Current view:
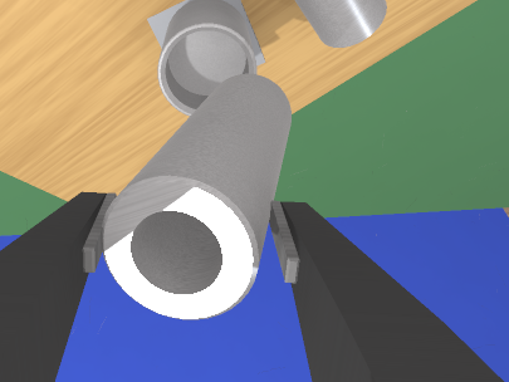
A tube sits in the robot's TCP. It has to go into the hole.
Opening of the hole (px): (207, 73)
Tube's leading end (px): (247, 116)
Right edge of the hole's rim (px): (249, 69)
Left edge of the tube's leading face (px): (206, 118)
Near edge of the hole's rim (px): (202, 31)
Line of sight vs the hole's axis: 19 deg
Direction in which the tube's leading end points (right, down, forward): [0.25, -0.36, 0.90]
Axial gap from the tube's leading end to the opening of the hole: 21 mm
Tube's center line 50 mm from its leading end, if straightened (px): (258, 179)
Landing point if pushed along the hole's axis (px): (244, 97)
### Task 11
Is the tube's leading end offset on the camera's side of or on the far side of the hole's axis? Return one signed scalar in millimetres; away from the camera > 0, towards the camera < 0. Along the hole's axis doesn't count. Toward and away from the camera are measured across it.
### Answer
+12
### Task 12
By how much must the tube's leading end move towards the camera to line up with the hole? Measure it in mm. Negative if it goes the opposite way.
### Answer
+12
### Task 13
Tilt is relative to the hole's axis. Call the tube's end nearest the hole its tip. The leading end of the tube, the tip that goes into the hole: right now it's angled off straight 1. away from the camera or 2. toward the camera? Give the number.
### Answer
1
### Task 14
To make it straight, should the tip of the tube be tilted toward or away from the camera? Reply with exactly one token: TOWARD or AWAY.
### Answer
TOWARD
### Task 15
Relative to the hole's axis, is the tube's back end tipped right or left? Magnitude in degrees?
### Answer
Left, 11 deg
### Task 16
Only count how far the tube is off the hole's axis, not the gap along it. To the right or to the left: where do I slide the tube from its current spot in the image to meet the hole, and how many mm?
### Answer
To the left, 15 mm
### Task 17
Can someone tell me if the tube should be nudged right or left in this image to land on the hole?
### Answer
It should be nudged left.
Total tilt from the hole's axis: 15 deg
